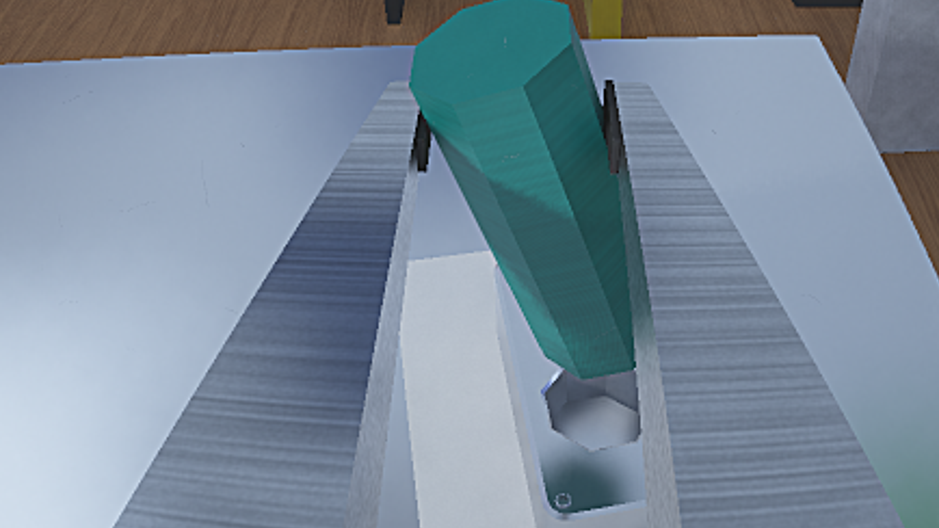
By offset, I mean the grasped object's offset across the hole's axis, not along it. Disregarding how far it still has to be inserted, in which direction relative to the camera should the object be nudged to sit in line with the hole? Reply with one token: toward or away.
away
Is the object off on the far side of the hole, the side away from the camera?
No
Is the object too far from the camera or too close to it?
Too close to the camera, by 7.5 mm.
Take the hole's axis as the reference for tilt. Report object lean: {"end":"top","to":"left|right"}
{"end":"top","to":"left"}
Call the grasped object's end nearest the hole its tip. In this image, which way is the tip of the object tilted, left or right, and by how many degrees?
Right, 16.4 degrees
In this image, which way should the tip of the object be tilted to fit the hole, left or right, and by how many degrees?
Left, 16.4 degrees
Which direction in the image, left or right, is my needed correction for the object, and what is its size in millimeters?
Right, 1.2 mm
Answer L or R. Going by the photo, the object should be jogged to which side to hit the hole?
R
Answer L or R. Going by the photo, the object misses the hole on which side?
L
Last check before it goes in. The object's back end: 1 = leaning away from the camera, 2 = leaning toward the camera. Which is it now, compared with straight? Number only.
2
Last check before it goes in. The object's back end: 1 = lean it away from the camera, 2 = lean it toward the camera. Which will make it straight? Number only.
1
